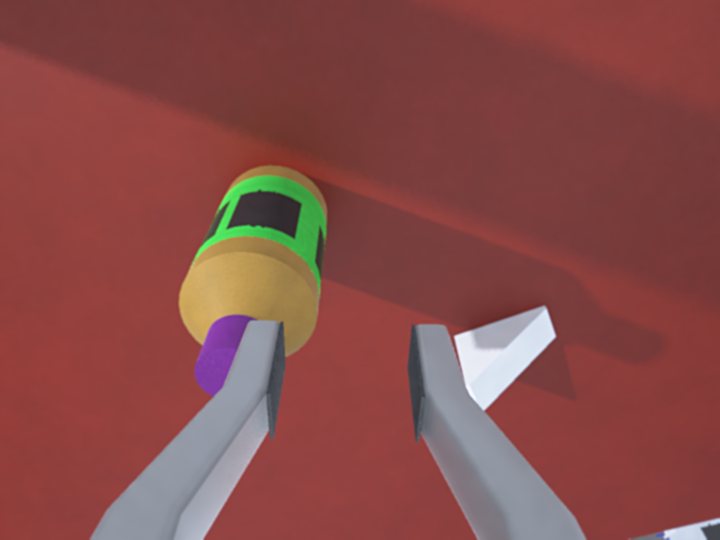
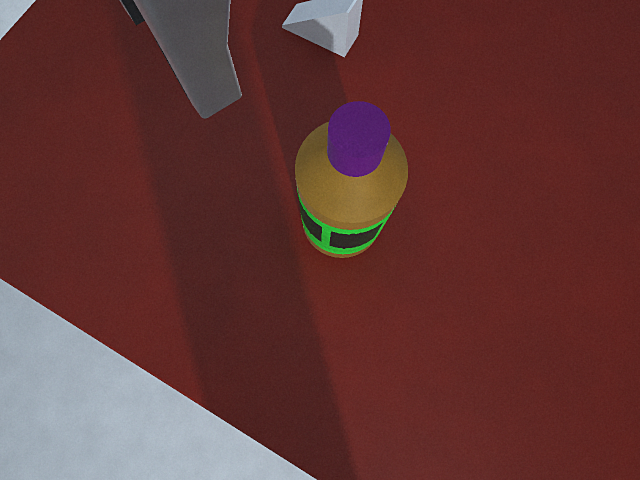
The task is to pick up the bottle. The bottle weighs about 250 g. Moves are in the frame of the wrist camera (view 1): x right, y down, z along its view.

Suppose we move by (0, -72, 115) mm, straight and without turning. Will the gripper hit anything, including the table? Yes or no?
No
